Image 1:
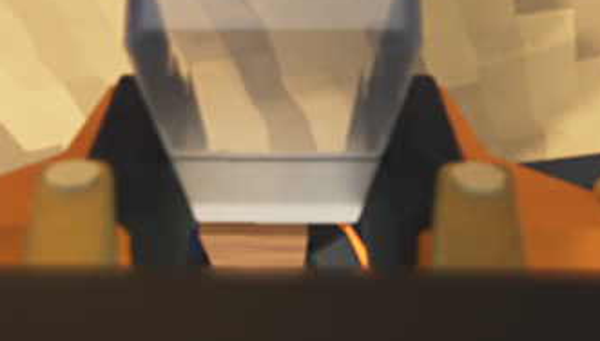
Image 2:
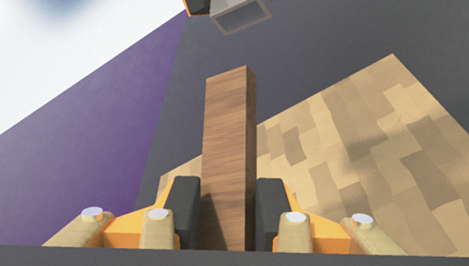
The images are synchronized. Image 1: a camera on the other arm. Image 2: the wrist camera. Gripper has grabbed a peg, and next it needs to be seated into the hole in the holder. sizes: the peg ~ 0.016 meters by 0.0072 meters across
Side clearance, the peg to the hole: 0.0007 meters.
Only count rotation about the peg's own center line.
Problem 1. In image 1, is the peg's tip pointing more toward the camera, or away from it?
Toward
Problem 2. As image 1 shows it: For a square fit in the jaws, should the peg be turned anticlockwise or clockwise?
Anticlockwise
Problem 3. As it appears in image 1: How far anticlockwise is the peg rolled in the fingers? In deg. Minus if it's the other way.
-32
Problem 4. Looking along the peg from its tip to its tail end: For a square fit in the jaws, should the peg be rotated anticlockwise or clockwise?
Anticlockwise
